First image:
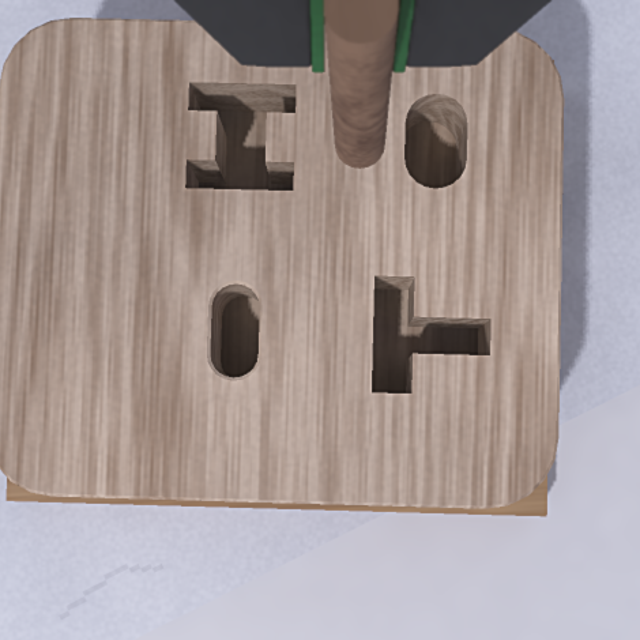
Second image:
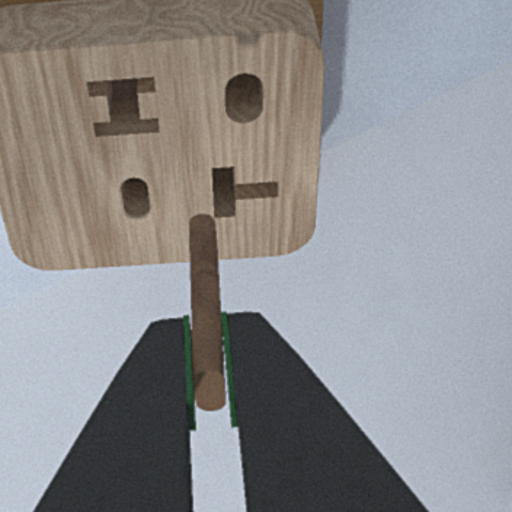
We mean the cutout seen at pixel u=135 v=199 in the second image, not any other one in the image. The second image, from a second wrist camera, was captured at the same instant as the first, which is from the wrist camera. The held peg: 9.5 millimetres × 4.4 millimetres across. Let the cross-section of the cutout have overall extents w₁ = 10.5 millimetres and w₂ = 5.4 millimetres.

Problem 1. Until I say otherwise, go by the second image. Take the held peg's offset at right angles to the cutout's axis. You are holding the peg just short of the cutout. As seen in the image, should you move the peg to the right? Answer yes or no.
No

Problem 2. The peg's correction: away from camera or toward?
Away from the camera.

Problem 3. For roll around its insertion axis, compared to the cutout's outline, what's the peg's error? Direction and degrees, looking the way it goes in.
Counterclockwise 2°

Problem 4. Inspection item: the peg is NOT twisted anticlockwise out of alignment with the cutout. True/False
False
